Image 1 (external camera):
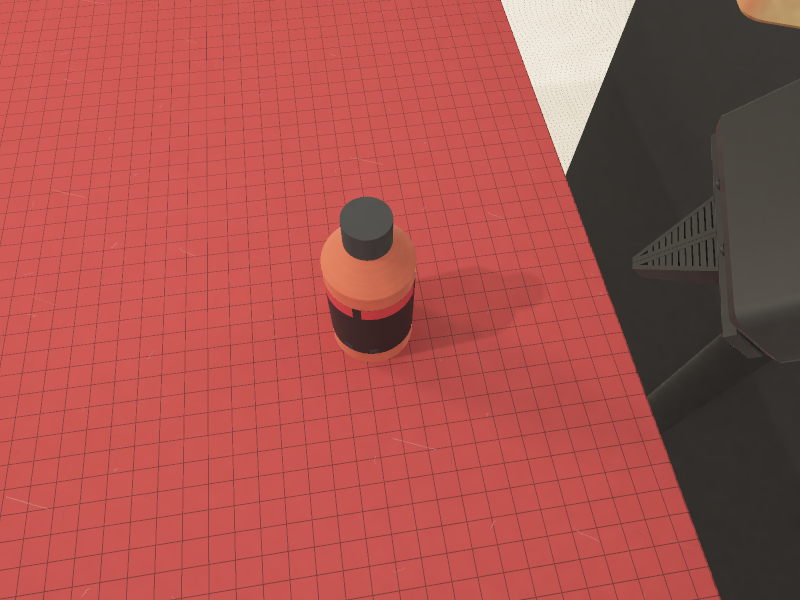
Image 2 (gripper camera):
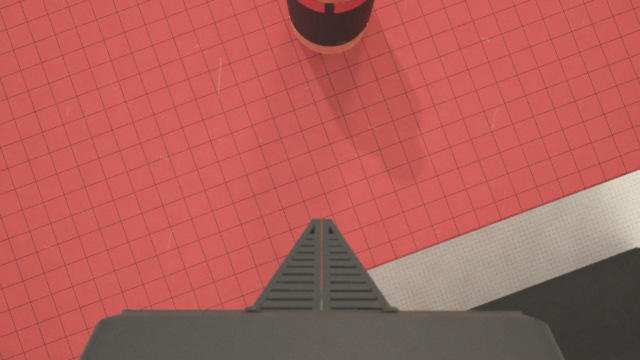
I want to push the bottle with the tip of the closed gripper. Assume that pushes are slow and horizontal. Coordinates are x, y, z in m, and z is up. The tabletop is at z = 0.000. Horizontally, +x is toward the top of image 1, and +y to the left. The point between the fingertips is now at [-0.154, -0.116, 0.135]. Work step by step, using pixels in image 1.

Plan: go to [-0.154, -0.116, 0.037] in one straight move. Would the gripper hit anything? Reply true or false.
Path of the gripper's tip: [637, 267] to [580, 348]
Height above the table: 0.135 m to 0.037 m
Nothing is in the way.
Answer: false
